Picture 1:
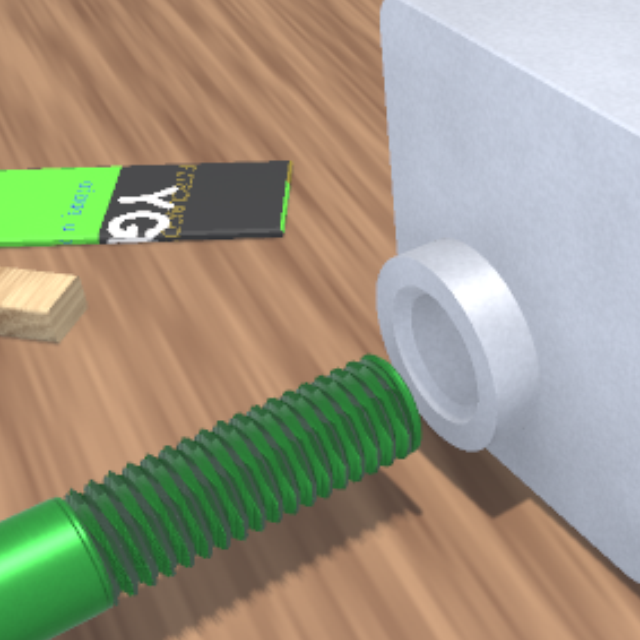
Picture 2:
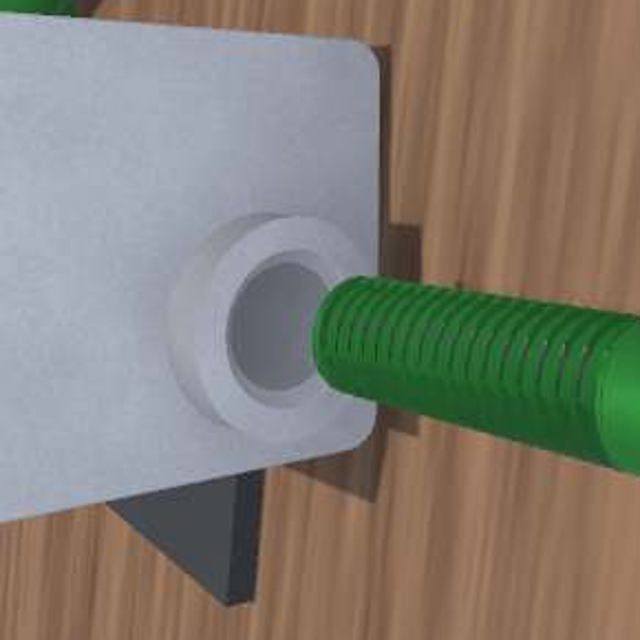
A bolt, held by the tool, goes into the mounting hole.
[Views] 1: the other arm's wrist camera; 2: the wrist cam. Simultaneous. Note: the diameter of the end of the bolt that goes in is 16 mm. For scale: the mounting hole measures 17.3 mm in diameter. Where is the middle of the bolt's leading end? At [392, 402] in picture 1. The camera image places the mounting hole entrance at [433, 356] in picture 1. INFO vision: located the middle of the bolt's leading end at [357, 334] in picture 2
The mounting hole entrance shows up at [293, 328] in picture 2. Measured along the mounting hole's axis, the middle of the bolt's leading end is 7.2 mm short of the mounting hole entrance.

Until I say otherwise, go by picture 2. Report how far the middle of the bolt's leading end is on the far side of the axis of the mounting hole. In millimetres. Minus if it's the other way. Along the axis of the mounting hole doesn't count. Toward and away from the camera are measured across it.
5
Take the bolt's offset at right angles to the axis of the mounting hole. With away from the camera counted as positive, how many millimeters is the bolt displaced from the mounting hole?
5 mm
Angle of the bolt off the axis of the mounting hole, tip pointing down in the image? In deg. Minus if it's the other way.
1
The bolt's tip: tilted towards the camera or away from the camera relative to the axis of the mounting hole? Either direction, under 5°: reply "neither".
neither
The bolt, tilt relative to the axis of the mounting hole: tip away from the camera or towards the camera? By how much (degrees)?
0°
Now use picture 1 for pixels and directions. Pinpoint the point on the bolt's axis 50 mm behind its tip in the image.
[54, 566]
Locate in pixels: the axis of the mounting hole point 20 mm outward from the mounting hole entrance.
[311, 412]
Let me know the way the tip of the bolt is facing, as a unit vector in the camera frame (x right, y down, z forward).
[0.78, -0.41, 0.48]
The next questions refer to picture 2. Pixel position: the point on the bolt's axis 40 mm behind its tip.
[596, 385]
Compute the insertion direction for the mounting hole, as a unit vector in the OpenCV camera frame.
[-0.62, 0.00, 0.79]
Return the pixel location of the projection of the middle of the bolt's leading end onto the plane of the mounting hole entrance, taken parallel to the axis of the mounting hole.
[324, 326]
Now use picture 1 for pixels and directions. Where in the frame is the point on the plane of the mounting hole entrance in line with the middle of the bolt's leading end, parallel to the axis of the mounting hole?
[434, 383]
